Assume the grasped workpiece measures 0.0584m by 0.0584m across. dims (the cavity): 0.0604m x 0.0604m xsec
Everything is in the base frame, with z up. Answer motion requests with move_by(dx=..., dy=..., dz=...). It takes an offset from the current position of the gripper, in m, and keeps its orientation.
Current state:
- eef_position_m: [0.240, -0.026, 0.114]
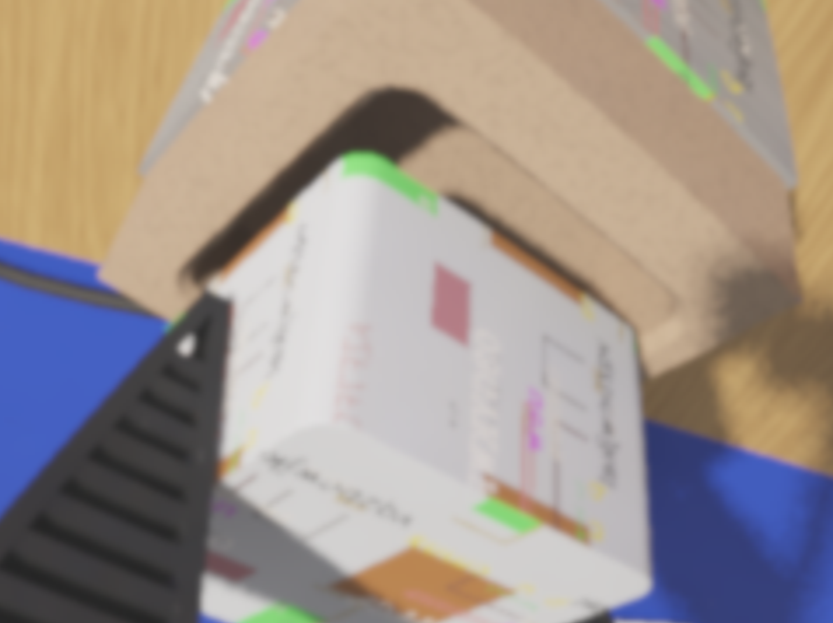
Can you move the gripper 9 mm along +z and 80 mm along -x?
move_by(dx=-0.080, dy=0.000, dz=0.009)
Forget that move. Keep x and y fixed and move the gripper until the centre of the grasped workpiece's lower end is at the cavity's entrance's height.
move_by(dx=0.000, dy=0.000, dz=-0.004)
